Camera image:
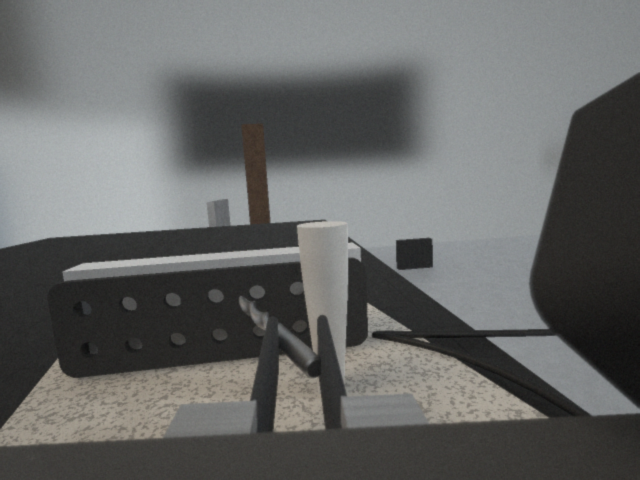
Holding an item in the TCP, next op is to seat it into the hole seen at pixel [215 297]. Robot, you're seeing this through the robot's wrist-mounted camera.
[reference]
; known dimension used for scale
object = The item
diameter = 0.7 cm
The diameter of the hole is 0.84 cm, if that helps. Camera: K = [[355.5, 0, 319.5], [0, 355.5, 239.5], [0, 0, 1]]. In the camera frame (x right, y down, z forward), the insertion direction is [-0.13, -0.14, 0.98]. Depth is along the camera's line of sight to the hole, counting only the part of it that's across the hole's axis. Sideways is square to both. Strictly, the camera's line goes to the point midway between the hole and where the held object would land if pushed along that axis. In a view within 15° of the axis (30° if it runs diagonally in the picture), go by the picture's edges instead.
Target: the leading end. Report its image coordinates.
(244, 301)
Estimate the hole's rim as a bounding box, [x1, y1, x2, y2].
[206, 289, 223, 305]
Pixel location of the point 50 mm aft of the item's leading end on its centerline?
(283, 338)
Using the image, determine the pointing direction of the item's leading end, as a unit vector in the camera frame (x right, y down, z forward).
[-0.48, -0.12, 0.87]
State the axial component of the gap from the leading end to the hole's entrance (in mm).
9.8 mm
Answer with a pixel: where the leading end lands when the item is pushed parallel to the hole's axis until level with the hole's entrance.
(245, 295)
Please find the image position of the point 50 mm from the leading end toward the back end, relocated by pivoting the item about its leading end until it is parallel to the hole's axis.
(233, 345)
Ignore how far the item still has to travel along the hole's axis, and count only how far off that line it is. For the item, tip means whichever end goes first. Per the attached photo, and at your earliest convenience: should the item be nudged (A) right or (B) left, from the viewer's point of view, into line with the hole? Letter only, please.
B
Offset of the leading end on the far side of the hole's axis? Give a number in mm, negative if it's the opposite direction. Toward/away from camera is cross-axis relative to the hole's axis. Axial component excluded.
-6.0
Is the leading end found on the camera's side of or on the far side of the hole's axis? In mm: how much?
camera's side, 6.0 mm
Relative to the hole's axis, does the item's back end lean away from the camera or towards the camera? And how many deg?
towards, 8°
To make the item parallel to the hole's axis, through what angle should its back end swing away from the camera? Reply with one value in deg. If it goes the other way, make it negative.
8
